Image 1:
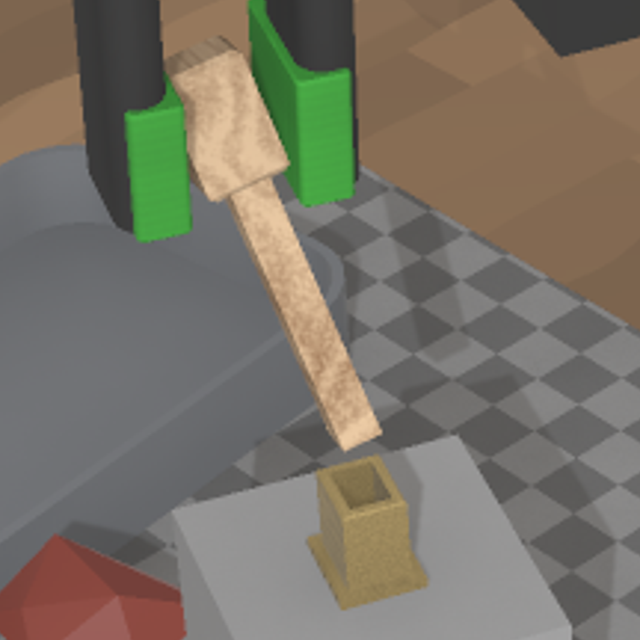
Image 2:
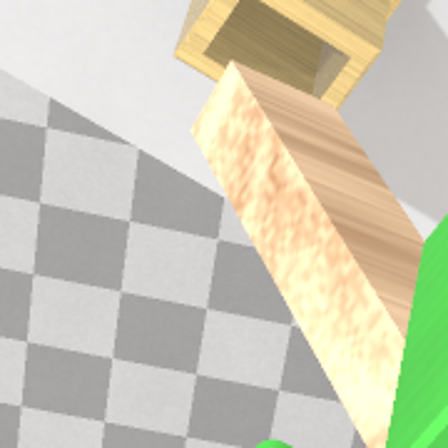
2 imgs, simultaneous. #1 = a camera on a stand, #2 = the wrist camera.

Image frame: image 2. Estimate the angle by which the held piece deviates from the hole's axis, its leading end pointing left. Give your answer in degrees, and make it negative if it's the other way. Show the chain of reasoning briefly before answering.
Leading end at (262, 117)
30 mm back along its center line: (384, 315)
If it were straight, that would be at (209, 331)
The difference has a component of 165.5 px right
At about 14.44 px/mm, that's 165.5 / 14.44 = 11.5 mm
Its back end leans asin(11.5 / 30) = 23° that way, so its leading end points left
Answer: 23
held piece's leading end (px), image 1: (355, 433)
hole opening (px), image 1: (360, 485)
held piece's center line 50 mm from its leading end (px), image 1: (236, 162)
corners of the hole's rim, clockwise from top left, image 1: (329, 472), (371, 461), (392, 498), (349, 509)
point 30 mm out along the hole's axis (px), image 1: (349, 338)
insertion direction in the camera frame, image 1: [0.00, 0.82, 0.58]
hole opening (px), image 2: (276, 55)
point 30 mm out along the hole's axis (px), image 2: (229, 247)
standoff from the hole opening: 10.9 mm
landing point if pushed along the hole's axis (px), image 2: (278, 54)
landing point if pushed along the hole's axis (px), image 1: (359, 485)
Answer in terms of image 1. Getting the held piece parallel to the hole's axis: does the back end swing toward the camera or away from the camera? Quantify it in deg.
toward, 15 degrees
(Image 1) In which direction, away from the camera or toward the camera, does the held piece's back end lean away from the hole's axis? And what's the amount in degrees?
away, 15 degrees
